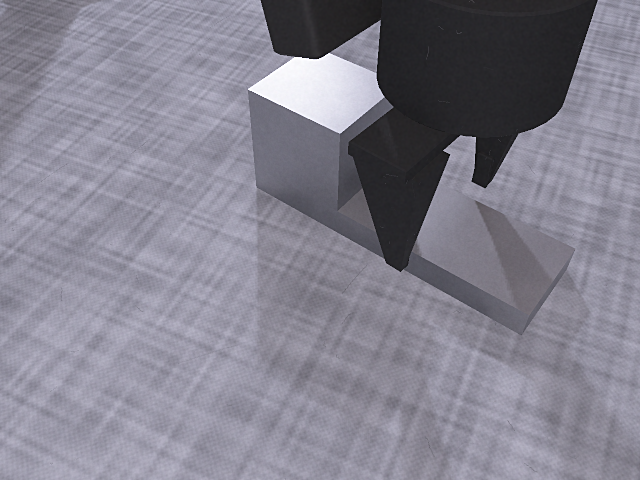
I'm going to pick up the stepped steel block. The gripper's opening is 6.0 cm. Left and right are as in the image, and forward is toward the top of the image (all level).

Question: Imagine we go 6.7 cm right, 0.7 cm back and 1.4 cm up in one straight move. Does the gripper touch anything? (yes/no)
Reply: no
